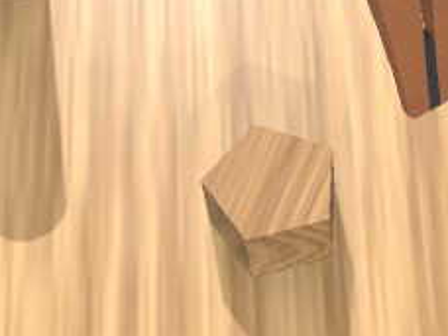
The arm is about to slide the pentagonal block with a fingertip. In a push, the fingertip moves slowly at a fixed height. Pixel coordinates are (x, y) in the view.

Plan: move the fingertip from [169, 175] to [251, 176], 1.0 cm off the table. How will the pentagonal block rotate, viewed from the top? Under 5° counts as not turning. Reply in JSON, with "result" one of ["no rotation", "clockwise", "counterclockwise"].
{"result": "clockwise"}
